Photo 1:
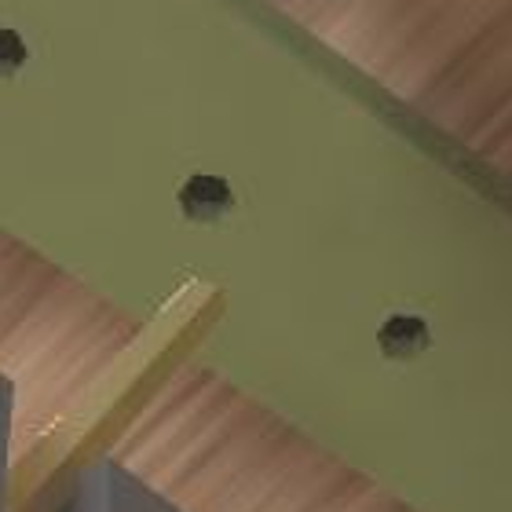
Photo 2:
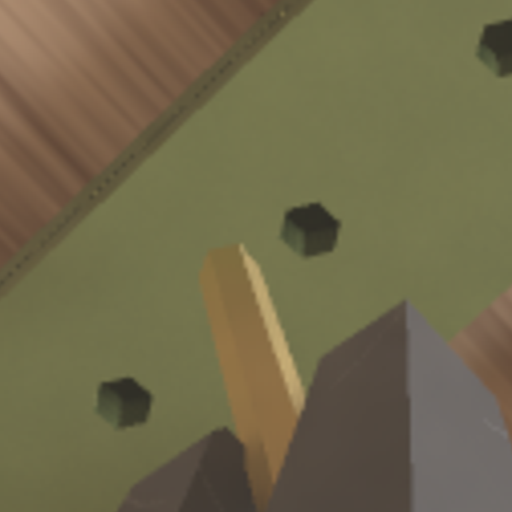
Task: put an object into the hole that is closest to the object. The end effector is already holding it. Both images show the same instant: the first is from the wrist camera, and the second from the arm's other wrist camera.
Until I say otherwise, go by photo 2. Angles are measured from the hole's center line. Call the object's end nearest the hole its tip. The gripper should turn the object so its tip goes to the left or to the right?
So the tip goes to the right.

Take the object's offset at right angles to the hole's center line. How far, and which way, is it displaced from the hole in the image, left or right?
6.6 mm left

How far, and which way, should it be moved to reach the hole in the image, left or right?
6.6 mm right

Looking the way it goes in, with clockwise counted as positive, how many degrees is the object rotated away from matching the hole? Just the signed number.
+6

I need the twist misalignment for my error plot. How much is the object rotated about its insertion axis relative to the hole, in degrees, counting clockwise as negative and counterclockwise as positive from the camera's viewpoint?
-6°

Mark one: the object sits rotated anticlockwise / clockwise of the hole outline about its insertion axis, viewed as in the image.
clockwise

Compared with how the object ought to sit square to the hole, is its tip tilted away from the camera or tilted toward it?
Away from the camera
